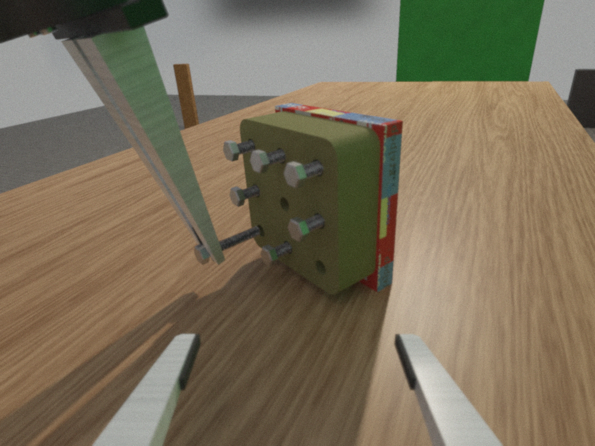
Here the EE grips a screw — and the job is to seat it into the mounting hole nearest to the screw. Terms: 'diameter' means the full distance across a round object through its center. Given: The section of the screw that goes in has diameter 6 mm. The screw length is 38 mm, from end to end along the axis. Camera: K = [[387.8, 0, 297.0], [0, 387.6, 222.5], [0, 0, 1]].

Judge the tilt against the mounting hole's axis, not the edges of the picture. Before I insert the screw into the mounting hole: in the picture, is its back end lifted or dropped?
Dropped
